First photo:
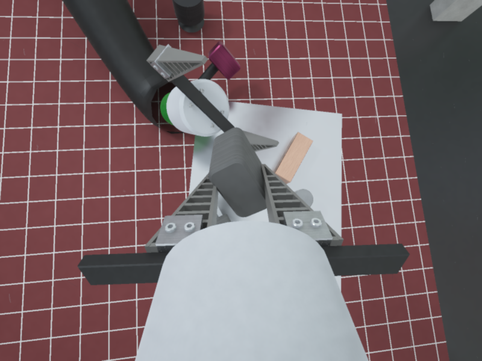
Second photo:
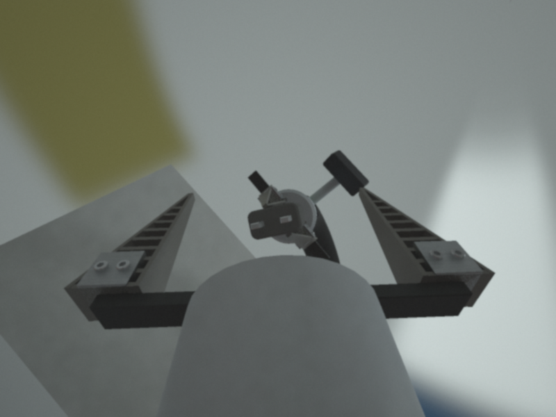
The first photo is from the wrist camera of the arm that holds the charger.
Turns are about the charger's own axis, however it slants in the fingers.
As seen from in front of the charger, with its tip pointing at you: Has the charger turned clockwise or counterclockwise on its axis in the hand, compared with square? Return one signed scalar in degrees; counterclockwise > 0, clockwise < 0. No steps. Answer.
-28
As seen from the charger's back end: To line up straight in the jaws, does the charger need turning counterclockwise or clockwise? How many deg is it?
clockwise, 28°
